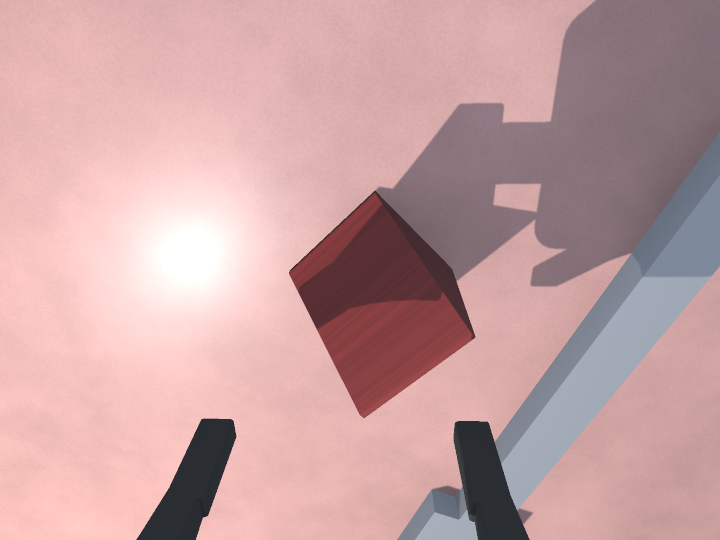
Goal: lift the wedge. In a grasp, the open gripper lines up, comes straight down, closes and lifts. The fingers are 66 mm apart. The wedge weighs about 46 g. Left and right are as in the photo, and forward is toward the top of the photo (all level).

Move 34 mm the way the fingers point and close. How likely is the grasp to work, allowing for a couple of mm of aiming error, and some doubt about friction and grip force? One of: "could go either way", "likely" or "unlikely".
unlikely
